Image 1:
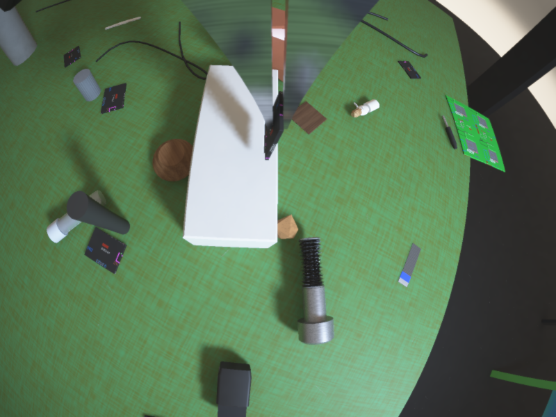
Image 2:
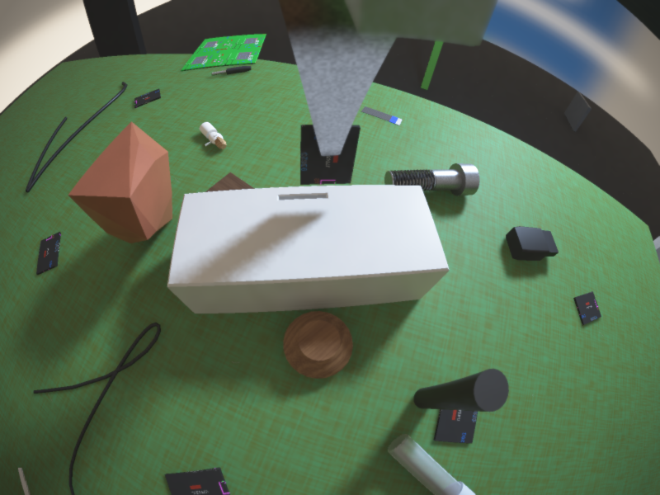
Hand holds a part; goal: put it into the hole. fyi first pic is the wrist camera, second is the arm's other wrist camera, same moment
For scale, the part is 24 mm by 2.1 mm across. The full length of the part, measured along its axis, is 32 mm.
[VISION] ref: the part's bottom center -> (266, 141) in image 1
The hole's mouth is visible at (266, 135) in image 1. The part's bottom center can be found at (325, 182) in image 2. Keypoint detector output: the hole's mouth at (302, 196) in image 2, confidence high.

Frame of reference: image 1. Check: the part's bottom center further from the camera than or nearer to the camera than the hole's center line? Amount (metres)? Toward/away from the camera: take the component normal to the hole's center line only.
0.0105 m nearer

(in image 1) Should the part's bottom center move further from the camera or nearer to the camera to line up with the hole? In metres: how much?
0.0105 m further

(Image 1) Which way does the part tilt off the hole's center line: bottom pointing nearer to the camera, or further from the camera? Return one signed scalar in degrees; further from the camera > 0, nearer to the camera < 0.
-1

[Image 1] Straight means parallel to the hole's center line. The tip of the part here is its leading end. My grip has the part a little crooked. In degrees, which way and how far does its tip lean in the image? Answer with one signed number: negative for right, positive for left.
4°
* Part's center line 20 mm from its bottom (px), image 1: (275, 123)
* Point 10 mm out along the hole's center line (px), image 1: (268, 127)
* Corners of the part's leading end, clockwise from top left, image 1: (265, 124), (269, 125), (268, 160), (264, 160)
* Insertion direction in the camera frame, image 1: [-0.16, 0.24, 0.96]
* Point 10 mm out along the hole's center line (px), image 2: (303, 182)
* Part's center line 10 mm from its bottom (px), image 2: (327, 166)
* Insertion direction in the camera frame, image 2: [-0.08, 0.50, 0.86]
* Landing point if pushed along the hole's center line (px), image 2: (323, 196)
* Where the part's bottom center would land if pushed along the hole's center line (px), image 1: (264, 150)

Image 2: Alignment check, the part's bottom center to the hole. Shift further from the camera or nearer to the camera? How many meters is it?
0.0007 m nearer
